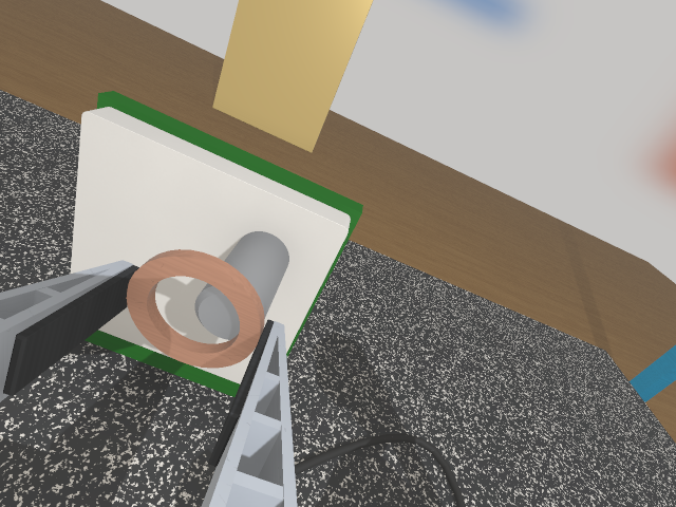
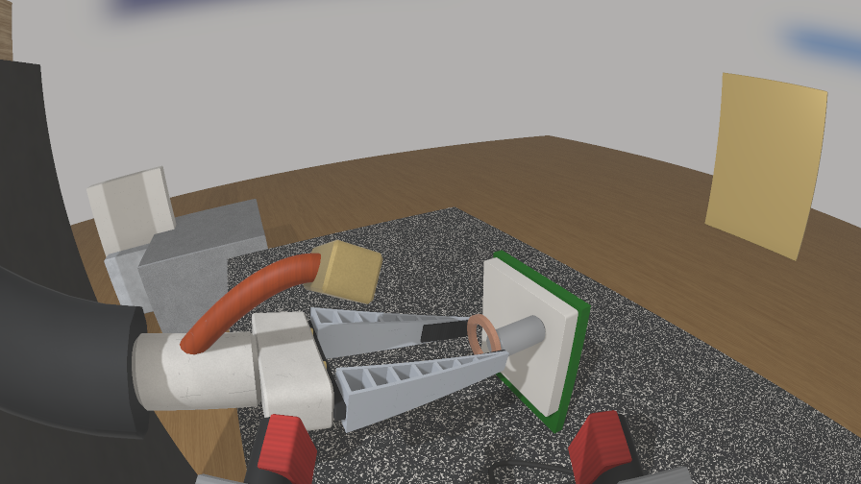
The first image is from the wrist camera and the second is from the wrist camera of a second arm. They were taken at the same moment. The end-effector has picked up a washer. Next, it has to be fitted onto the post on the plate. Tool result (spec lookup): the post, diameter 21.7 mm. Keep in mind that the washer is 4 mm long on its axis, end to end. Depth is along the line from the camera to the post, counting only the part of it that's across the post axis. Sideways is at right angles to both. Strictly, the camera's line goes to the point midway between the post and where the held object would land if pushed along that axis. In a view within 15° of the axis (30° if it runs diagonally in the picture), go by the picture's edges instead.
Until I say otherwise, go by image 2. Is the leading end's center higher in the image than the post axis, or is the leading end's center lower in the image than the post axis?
Higher
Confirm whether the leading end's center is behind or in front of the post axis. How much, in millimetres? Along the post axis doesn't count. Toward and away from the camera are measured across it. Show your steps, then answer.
Image 2: leading end at (486, 340), post at (493, 346)
Image 1: leading end at (200, 308), post at (226, 318)
Let g be the gap along the axis, d the offset away from image 2's camera, and s the offset downward in image 2
s ≈ -6.1 mm
In image 2 it looks 3.1 mm out along the axis: 0.89 g + 0.46 d + 0.01 s = 3.1
In image 1 it looks -8.3 mm across the axis (right is positive): -0.62 d + 0.79 s = -8.3
Solving: g = 0.6 mm, d = 5.6 mm
Answer: Behind, 5.6 mm
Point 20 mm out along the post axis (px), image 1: (197, 367)
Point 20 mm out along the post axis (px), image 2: (468, 356)
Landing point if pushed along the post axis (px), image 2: (486, 340)
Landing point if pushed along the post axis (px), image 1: (200, 307)
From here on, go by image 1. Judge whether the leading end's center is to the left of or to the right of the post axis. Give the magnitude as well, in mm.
Left, 8.2 mm
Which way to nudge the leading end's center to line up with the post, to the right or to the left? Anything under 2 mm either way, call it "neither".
Right
